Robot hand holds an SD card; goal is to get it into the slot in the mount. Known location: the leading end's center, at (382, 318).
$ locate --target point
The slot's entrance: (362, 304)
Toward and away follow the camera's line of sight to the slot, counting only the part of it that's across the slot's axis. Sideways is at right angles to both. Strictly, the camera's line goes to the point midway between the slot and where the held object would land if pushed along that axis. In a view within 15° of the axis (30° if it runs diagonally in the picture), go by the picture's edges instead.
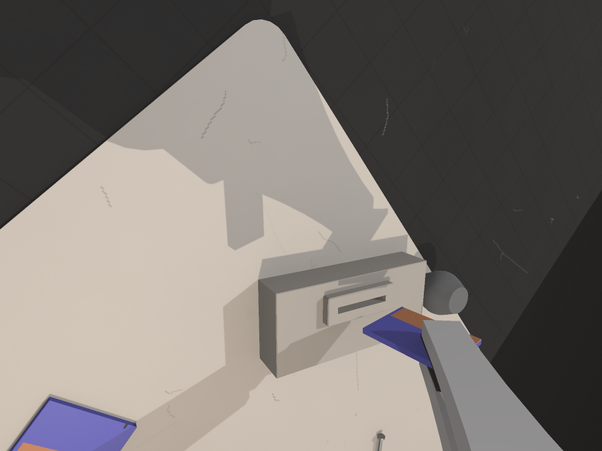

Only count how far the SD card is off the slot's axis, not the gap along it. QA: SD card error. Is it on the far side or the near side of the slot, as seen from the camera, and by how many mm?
Near side, 1.1 mm
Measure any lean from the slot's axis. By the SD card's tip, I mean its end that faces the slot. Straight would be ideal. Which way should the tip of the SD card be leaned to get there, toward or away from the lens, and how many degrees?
Away from the lens, 10°
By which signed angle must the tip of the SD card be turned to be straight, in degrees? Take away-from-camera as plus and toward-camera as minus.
+10°
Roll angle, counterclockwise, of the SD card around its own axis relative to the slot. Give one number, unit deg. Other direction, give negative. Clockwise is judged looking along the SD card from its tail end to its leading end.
2
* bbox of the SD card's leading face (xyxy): [362, 306, 401, 332]
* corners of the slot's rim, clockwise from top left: (338, 307), (385, 295), (385, 301), (337, 314)
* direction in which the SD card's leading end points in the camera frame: [-0.67, -0.20, 0.72]
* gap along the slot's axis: 13.8 mm
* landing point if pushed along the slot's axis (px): (360, 305)
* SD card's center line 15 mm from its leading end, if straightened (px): (411, 336)
